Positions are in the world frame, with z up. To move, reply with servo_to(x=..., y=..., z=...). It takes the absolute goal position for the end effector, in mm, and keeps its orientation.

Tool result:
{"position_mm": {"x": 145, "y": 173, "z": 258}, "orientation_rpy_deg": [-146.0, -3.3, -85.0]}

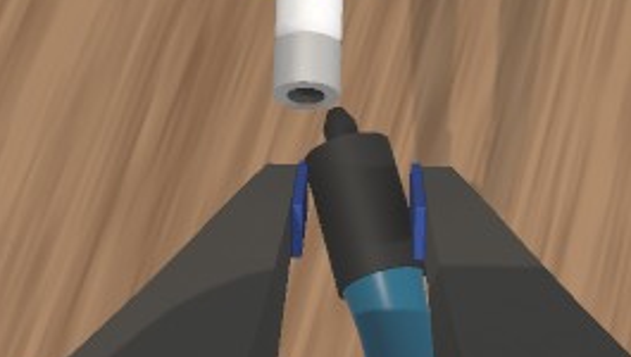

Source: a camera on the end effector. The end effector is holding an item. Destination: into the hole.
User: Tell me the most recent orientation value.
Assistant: [-146.0, -3.3, -85.0]
